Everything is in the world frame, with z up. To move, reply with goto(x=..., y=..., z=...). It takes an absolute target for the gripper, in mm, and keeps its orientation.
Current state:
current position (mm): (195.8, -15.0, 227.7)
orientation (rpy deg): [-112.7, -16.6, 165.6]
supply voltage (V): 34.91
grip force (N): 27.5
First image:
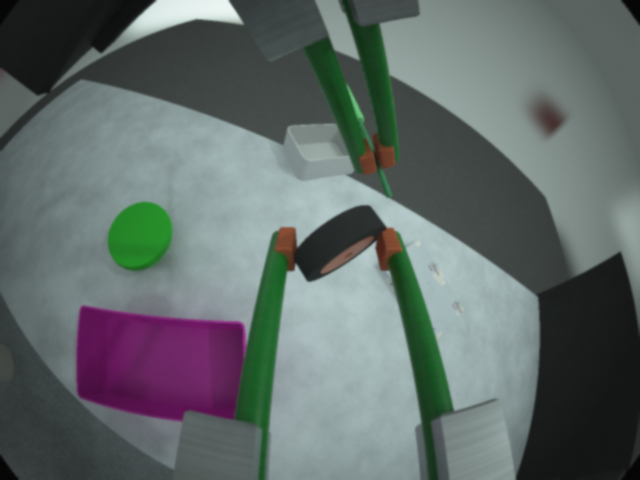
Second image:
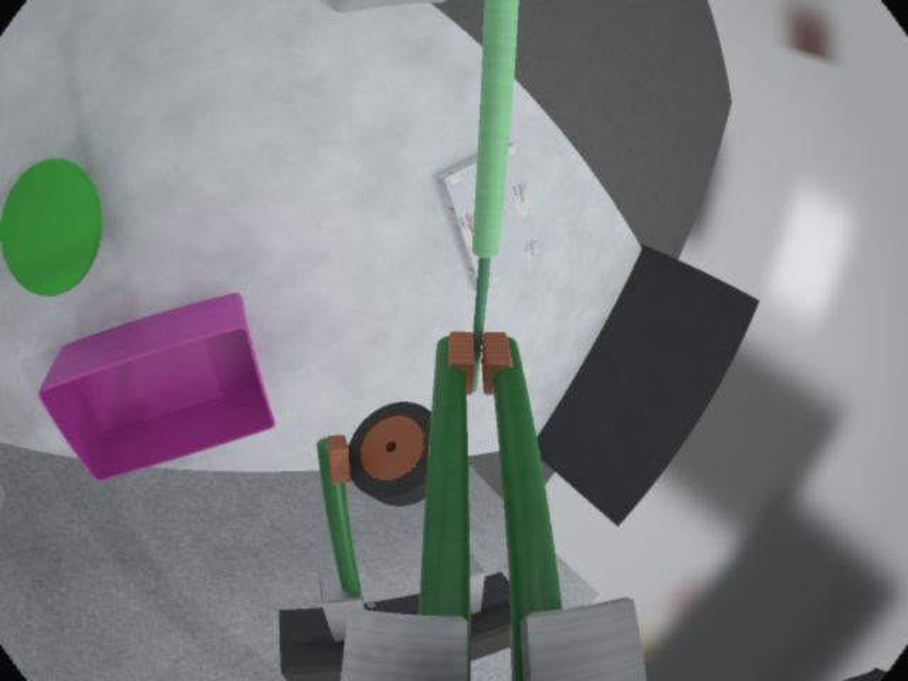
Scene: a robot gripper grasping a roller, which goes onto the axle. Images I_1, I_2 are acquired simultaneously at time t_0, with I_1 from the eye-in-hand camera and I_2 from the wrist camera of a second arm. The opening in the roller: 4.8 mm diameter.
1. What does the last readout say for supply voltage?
34.91 V
